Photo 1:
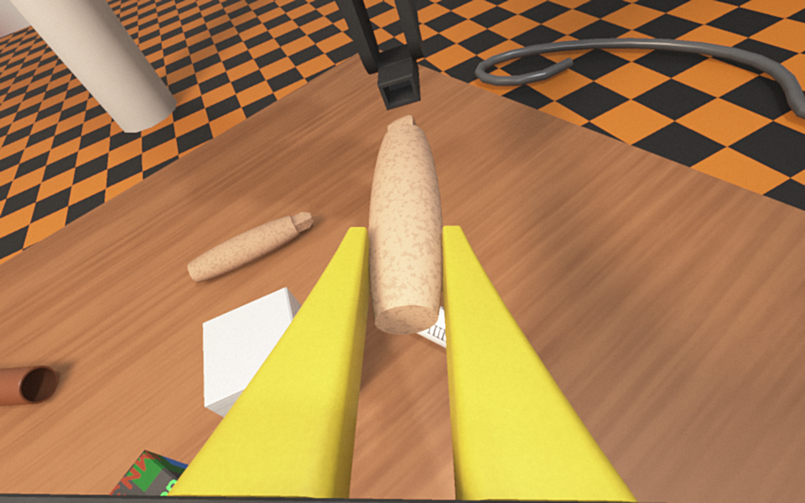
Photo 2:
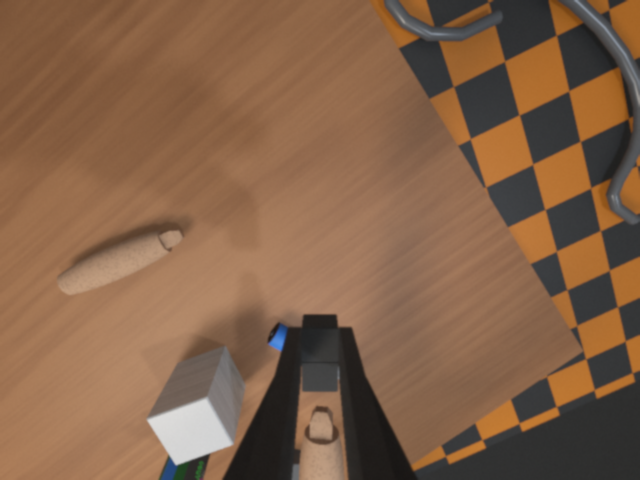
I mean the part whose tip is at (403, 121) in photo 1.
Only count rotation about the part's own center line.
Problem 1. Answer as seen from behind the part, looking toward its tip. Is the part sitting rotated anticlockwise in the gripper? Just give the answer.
yes

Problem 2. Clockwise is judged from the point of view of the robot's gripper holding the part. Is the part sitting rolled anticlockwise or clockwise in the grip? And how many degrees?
23° anticlockwise
